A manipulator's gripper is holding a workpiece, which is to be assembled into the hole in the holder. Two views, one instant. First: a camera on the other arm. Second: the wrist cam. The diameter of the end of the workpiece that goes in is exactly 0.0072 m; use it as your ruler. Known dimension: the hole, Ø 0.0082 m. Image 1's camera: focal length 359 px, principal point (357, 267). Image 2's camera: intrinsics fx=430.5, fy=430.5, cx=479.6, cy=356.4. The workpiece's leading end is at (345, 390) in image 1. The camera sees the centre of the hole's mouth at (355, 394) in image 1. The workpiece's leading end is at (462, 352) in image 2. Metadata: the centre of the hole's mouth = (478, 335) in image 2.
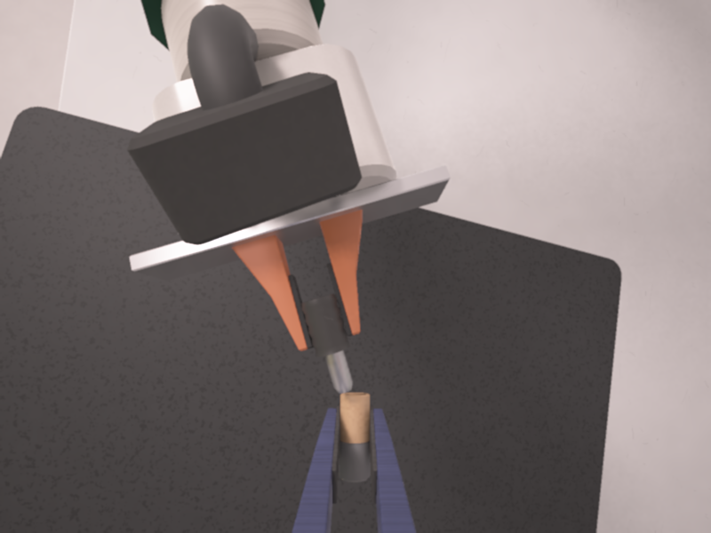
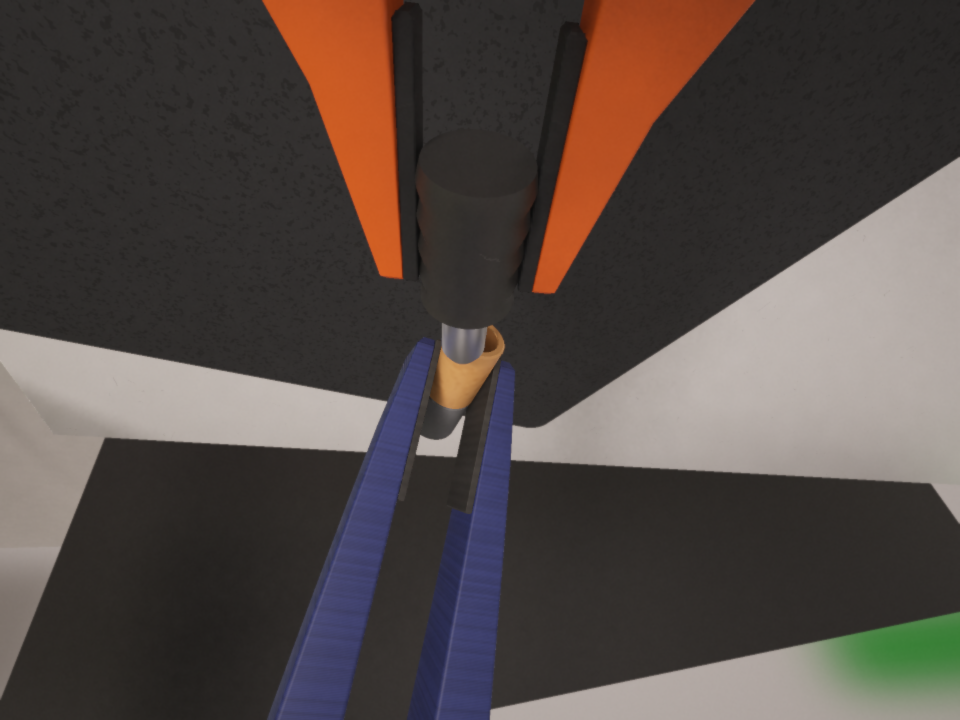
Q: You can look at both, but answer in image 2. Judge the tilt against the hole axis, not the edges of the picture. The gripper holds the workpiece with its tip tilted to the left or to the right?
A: The tip is tilted to the right.
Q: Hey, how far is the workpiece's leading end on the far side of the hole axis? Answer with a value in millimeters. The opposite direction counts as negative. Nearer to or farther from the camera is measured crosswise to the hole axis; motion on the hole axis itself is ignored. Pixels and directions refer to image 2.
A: -8.8
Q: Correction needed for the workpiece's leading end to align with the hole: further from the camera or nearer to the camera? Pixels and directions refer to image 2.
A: Further
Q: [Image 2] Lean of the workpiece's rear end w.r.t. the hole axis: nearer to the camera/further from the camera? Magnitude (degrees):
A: 16° nearer
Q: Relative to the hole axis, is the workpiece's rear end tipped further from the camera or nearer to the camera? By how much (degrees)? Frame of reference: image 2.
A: 16° nearer
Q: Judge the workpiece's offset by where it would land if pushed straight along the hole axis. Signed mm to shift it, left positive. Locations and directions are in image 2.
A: -1.0 mm
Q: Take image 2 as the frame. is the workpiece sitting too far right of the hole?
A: no
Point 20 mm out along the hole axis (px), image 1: (355, 341)
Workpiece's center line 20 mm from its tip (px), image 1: (329, 338)
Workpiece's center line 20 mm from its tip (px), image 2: (469, 268)
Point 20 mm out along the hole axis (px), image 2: (525, 250)
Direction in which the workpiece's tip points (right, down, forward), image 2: [-0.08, 0.56, 0.83]
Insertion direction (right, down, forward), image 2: [-0.38, 0.65, 0.66]
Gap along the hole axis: 2.0 mm
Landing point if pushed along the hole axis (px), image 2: (458, 360)
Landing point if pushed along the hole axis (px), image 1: (345, 396)
